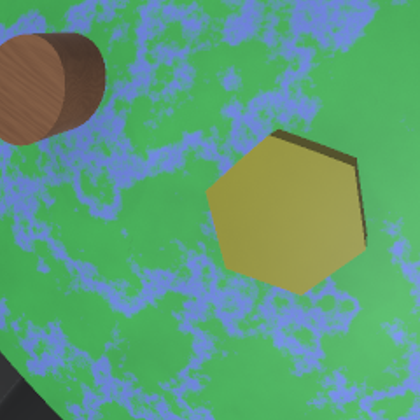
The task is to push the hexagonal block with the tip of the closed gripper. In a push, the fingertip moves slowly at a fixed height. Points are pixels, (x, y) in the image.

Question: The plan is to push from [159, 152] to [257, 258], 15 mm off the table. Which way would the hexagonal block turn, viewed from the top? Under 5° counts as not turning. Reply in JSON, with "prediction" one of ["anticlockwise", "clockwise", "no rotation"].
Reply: {"prediction": "anticlockwise"}
